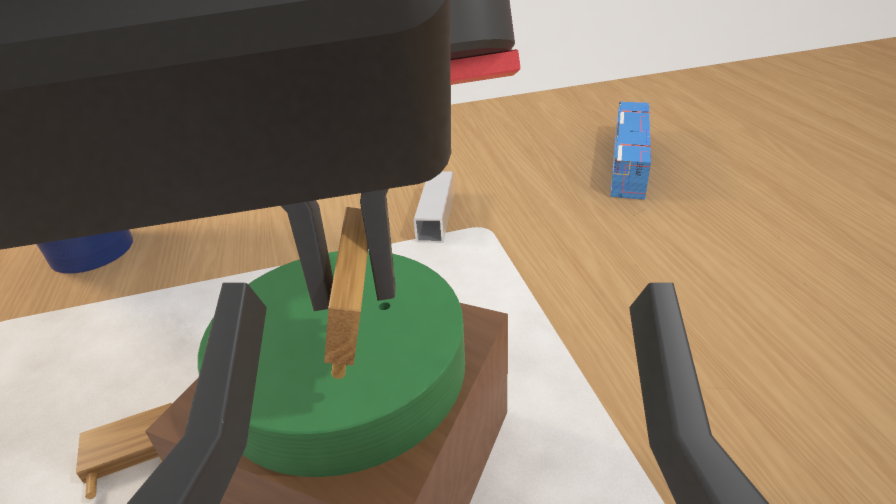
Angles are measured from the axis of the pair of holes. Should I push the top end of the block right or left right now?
Left
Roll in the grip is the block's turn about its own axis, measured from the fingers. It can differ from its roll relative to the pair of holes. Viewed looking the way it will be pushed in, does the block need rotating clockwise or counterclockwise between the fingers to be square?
counterclockwise
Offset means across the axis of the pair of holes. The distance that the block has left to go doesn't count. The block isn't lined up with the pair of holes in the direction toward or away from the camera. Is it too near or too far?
Too near
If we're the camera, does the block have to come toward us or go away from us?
away from us
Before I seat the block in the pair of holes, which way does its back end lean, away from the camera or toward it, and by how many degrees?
Toward the camera, by 11 degrees.
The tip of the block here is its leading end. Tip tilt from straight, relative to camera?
11° away from the camera.
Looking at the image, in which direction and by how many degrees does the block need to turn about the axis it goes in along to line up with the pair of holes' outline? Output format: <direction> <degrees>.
clockwise 24
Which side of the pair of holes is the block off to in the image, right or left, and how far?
Left, 6.8 mm
